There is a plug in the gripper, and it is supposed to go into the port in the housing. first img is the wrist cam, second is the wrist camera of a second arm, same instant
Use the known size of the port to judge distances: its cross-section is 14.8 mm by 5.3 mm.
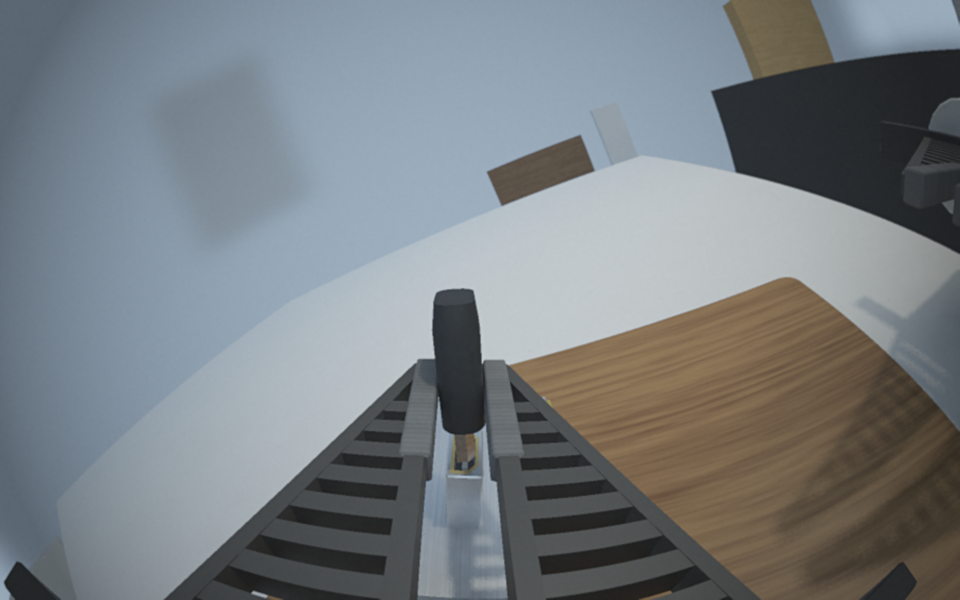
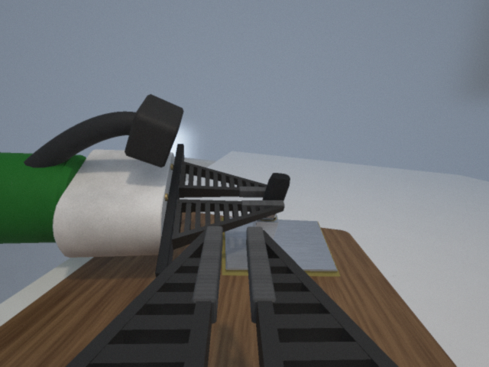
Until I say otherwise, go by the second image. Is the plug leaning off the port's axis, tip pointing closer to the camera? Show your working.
If it were straight, the plug would be seen about 46° from end-on
It's seen about 52° from end-on
Its tail end leans 52 - 46 = 6° farther from the camera, so its tip points closer to the camera
So: yes

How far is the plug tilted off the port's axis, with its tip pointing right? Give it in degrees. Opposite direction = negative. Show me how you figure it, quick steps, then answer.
Tip at (267, 216)
30 mm back along its center line: (277, 186)
If it were straight, that would be at (275, 188)
The difference has a component of 1.6 px right
At about 1.32 px/mm, that's 1.6 / 1.32 = 1.2 mm
Its tail end leans asin(1.2 / 30) = 2° that way, so its tip points left
So: -2
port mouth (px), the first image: (465, 451)
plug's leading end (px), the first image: (466, 445)
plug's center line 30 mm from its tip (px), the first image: (457, 337)
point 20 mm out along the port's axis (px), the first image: (466, 388)
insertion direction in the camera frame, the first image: [-0.03, 0.94, 0.33]
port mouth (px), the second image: (267, 217)
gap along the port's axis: 2.2 mm
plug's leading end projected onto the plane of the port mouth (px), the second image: (267, 217)
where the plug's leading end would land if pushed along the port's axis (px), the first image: (466, 451)
